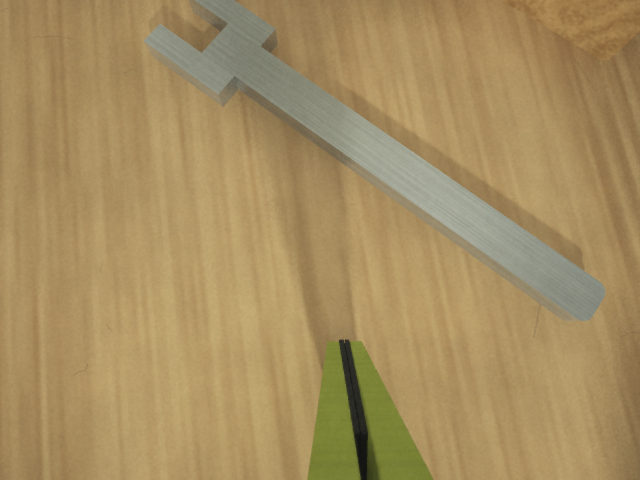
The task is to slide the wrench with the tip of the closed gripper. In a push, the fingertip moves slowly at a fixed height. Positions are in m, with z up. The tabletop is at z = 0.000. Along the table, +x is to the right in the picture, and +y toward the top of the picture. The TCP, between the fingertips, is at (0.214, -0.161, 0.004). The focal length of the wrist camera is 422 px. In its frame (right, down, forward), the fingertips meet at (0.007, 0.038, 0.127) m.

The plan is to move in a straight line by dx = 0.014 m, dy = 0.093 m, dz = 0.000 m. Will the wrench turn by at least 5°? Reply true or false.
true

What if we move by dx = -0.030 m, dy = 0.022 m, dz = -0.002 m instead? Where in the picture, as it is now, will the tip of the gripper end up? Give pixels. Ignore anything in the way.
(245, 292)

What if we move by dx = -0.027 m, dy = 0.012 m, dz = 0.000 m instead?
(254, 326)

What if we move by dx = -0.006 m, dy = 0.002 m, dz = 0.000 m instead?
(323, 359)
